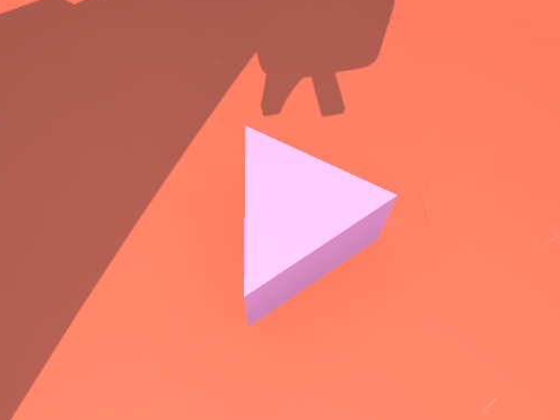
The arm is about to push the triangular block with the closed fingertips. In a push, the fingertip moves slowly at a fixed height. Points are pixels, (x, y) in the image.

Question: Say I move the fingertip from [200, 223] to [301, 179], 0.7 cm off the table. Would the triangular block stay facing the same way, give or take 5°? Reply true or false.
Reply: false

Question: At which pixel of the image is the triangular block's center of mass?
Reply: [293, 226]

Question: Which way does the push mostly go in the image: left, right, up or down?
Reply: right
